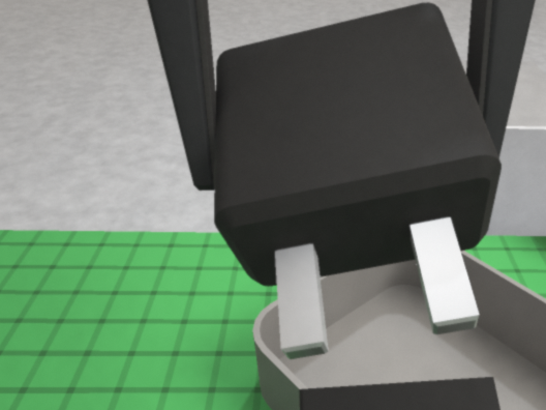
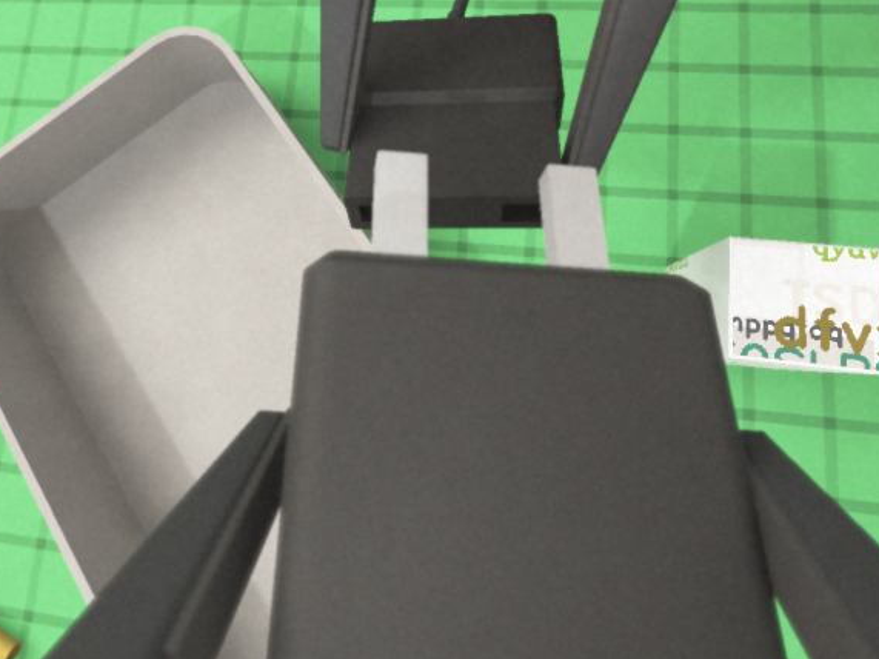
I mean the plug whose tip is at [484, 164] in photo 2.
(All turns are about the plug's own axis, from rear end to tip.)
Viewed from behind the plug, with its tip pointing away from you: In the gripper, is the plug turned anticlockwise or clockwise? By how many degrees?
clockwise, 13 degrees
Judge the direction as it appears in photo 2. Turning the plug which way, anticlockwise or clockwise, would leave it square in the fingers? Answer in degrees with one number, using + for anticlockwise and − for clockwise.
13
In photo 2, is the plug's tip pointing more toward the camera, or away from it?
away
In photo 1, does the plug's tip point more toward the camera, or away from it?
toward
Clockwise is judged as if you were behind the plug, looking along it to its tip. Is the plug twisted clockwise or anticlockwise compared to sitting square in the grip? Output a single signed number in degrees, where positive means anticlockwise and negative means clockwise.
-13
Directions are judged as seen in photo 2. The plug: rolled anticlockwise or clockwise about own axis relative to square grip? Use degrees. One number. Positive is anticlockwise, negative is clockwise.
-13
